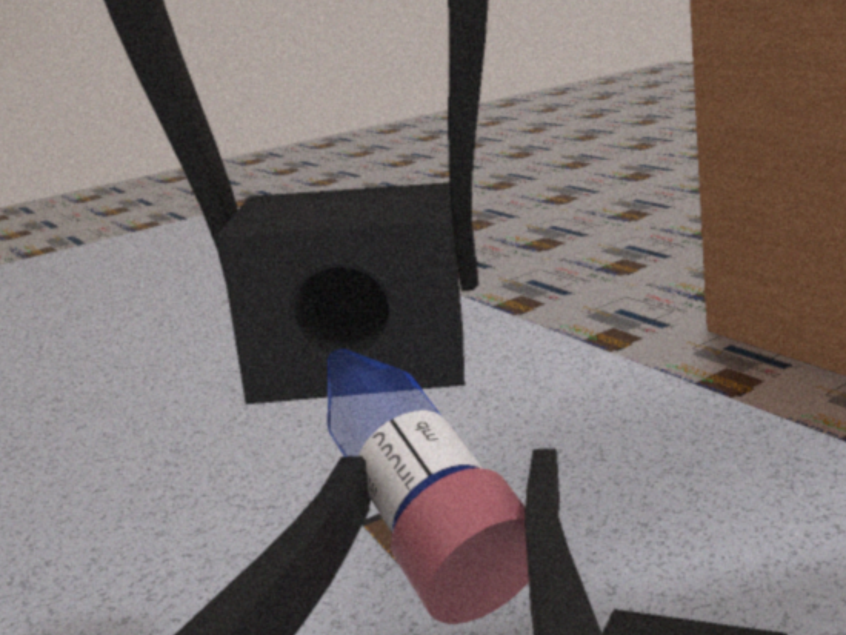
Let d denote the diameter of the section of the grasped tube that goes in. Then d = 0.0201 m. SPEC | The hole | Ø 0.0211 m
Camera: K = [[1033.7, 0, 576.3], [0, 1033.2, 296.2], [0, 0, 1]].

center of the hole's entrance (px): (341, 313)
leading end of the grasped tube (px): (338, 358)
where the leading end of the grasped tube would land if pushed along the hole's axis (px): (344, 337)
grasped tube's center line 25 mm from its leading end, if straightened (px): (325, 406)

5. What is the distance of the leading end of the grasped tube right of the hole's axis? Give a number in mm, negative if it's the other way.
2.1

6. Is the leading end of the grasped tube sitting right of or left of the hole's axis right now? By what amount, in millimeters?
2.1 mm right

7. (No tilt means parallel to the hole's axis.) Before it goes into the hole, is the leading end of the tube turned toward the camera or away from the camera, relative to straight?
toward

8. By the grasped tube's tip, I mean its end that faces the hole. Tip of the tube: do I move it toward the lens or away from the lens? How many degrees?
Away from the lens, 9°

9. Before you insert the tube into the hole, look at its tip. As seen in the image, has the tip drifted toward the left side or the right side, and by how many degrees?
The left side, 32 degrees

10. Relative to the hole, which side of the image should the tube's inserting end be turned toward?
Right

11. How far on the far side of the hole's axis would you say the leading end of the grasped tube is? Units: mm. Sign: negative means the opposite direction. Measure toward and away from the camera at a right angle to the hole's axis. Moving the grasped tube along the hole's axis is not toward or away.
5.3

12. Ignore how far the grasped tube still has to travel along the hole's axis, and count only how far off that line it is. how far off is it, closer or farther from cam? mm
farther, 5.3 mm
